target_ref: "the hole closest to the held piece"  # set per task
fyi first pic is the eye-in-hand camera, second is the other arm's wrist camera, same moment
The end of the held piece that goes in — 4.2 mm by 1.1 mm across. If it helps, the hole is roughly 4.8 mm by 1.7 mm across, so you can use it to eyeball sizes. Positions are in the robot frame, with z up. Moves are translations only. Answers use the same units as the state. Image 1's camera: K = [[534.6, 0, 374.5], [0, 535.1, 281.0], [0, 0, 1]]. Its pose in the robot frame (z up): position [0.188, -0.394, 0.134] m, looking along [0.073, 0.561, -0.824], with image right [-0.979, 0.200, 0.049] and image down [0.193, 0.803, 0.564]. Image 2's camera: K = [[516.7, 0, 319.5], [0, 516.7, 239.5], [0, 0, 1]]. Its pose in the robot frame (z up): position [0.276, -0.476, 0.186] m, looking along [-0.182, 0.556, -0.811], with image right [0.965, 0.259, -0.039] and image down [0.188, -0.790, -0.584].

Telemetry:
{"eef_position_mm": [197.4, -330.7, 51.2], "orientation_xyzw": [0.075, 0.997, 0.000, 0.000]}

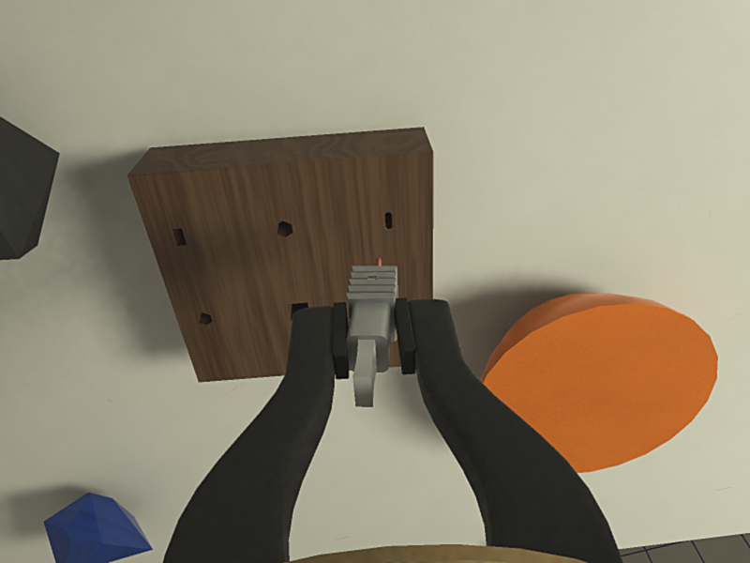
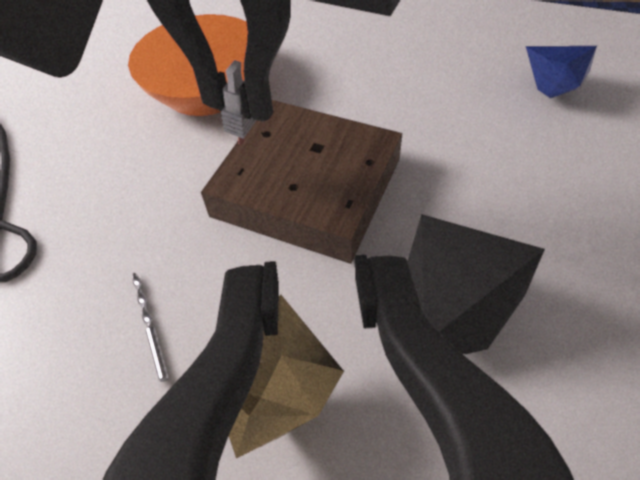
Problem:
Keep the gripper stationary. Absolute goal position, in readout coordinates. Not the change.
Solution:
[197.4, -330.7, 51.2]

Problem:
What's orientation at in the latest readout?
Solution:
[0.075, 0.997, 0.000, 0.000]
